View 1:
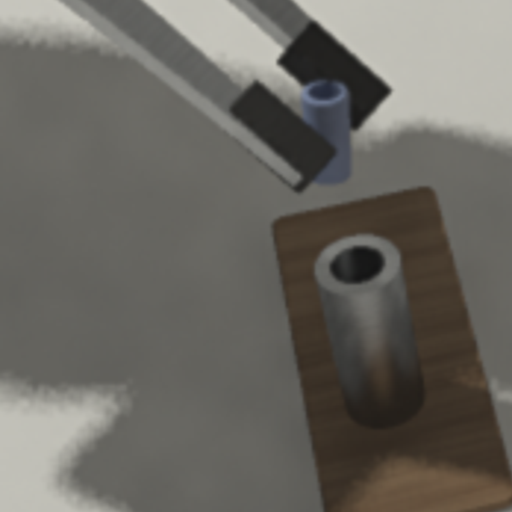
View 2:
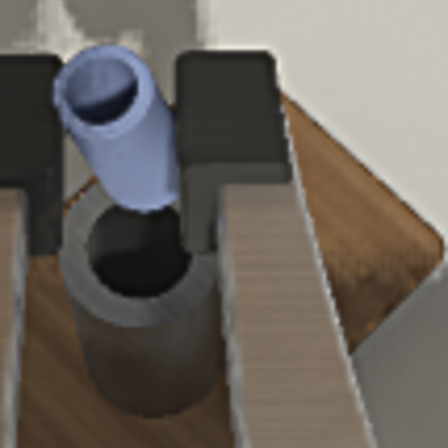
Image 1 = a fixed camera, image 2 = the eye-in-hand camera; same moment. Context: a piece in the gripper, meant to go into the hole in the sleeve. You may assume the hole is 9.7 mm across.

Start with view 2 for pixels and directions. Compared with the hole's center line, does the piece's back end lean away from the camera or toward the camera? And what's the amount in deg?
Away, 1°

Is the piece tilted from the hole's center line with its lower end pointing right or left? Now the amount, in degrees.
Right, 10°
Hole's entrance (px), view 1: [357, 264]
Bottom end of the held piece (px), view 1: [329, 172]
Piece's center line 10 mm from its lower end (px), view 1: [326, 122]
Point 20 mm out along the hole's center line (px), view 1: [339, 179]
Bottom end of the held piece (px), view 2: [147, 165]
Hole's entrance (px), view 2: [140, 247]
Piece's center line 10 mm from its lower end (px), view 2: [119, 119]
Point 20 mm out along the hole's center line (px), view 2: [129, 170]
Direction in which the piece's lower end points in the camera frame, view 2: [0.22, 0.38, 0.90]
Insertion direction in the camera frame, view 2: [0.05, 0.39, 0.92]
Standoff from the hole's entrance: 22.5 mm
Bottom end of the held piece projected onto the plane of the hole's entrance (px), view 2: [157, 253]
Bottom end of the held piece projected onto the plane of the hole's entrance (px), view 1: [349, 269]

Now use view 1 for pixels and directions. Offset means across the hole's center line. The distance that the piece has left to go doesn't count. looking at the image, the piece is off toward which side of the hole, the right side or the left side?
the left side

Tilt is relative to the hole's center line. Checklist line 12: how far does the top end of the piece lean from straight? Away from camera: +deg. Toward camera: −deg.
7°
